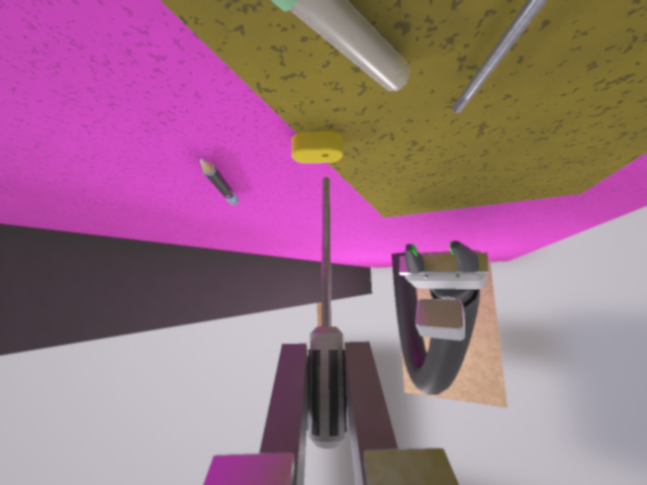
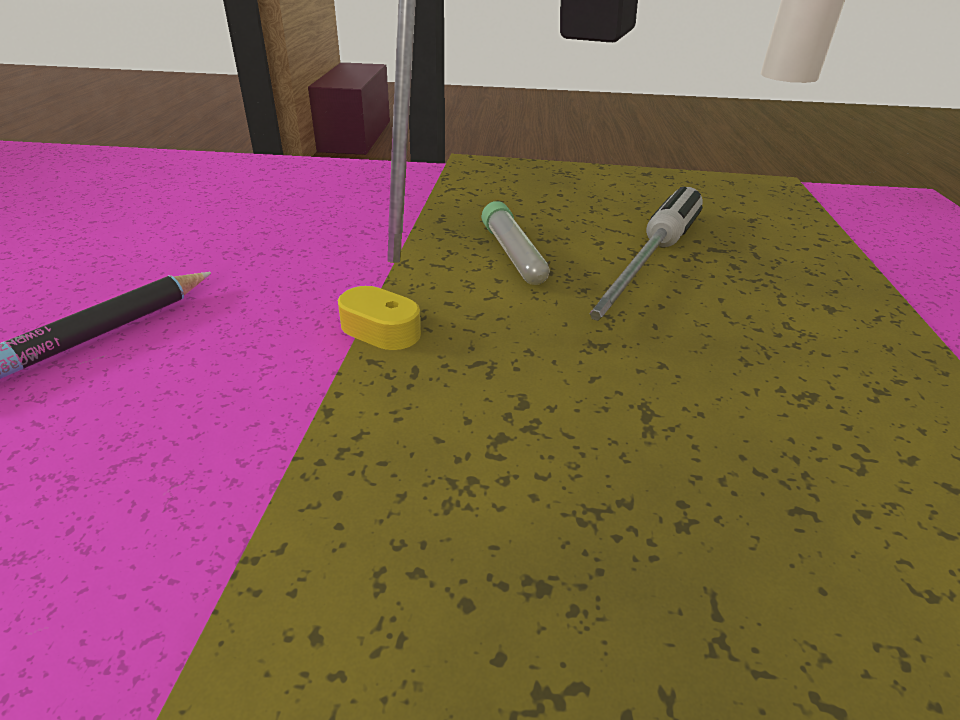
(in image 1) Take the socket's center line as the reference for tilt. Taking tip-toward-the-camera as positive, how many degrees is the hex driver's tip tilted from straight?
-12 degrees

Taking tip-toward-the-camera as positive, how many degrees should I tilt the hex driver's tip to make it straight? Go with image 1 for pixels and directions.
12 degrees

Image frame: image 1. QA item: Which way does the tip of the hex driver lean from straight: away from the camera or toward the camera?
The tip leans 12° away from the camera.

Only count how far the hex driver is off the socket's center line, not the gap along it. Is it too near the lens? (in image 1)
Yes

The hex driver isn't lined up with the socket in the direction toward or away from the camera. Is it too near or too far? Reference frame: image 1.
Too near
